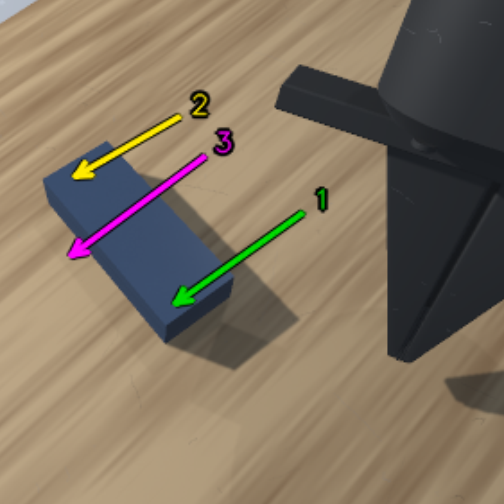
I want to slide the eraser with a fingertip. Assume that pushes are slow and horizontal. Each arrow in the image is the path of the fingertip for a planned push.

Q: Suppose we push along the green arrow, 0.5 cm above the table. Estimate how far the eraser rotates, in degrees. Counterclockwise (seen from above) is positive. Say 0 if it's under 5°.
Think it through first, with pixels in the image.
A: The push goes from [301, 213] to [176, 302].
In the image, it goes mostly left.
The center of mass is at [134, 237].
The push's line passes below the center of mass.
Pushing left, below the center of mass, turns it clockwise.
Answer: -25
